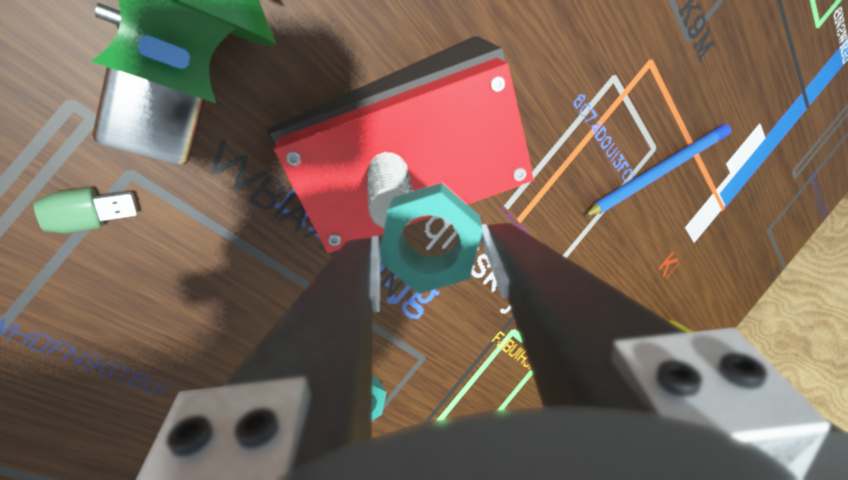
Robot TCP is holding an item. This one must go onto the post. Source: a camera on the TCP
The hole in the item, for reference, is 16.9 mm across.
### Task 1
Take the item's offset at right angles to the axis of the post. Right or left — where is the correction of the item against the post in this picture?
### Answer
Left
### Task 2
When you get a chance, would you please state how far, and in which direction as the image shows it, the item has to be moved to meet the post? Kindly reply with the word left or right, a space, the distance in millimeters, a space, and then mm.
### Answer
left 10.4 mm
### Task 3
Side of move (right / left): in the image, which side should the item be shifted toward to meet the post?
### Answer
Left
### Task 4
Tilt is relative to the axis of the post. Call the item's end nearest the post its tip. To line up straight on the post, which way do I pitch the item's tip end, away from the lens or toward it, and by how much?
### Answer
Toward the lens, 12°
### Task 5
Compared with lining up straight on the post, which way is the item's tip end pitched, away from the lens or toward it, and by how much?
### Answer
Away from the lens, 12°
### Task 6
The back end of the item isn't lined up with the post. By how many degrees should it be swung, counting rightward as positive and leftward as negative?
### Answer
+8°
